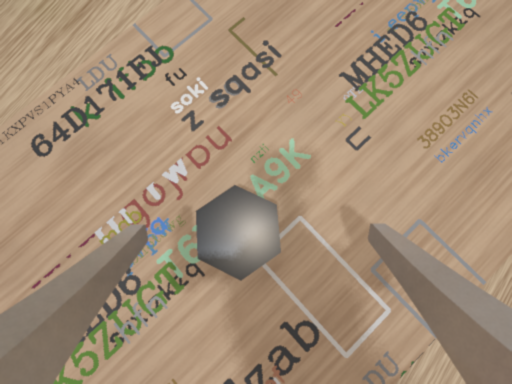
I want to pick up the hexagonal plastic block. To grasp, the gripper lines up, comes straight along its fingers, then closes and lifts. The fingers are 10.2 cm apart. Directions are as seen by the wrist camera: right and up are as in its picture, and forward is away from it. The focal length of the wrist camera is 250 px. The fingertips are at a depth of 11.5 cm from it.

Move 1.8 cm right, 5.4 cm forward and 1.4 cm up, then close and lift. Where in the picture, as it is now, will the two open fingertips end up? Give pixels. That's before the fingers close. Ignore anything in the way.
(208, 199) and (360, 198)

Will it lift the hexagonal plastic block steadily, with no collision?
No.

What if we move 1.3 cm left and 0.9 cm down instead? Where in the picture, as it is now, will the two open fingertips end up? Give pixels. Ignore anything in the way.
(117, 252) and (339, 251)
